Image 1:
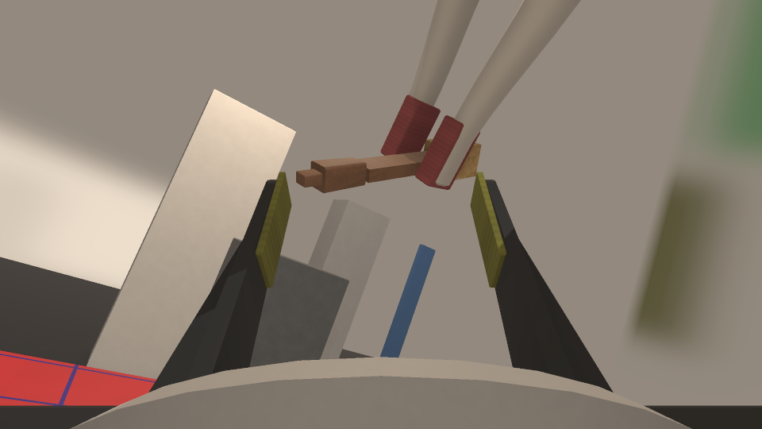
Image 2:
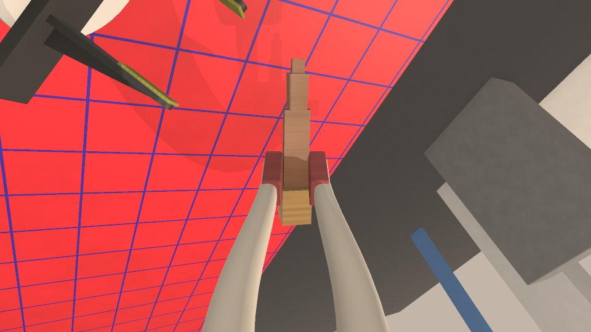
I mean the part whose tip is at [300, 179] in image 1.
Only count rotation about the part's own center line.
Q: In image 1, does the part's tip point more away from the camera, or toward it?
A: toward
